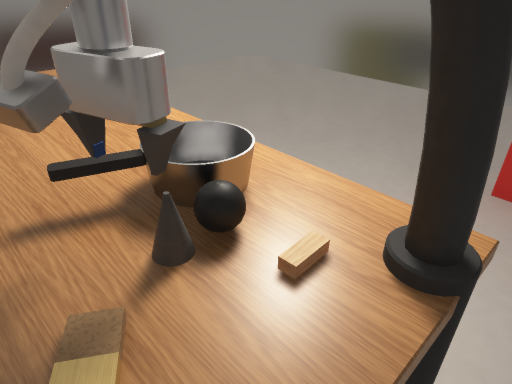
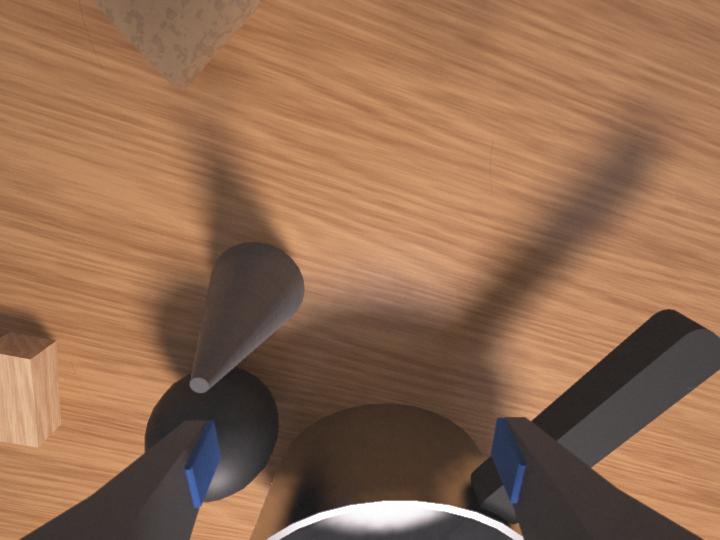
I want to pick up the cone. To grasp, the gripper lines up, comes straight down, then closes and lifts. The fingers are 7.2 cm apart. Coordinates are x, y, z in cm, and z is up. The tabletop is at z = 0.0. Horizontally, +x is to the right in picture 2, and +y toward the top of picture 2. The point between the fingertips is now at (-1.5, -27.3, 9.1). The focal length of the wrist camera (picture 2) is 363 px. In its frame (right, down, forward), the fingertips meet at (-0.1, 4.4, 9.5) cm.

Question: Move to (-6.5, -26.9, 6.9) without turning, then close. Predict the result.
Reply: It's held firmly, and lifts cleanly.
